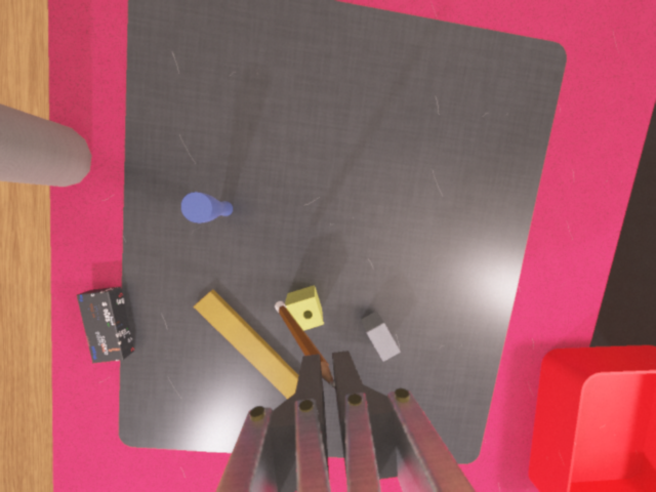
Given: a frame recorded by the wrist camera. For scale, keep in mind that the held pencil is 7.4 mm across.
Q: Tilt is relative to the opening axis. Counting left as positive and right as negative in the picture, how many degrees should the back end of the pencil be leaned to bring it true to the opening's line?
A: 18°
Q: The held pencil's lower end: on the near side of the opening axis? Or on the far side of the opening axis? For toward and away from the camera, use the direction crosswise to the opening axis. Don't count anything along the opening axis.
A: Near side
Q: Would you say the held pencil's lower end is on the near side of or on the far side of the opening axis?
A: Near side
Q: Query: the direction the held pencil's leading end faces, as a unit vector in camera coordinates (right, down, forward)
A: [-0.37, -0.08, 0.92]
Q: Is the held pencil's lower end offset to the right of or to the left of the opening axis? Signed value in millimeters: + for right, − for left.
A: -25
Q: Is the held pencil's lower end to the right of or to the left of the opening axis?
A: Left
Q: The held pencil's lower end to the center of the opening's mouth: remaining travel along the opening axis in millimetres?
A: 6 mm
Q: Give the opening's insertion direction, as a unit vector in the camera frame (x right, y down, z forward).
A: [-0.06, -0.13, 0.99]
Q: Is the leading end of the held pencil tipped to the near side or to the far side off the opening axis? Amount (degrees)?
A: 6° to the far side
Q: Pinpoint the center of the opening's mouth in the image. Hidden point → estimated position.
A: (307, 314)
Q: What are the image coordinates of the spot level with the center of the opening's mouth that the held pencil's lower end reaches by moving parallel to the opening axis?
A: (280, 302)
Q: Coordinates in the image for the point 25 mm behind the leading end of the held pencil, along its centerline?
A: (286, 315)
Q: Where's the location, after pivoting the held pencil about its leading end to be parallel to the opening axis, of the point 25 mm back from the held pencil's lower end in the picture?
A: (275, 317)
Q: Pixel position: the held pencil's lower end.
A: (279, 305)
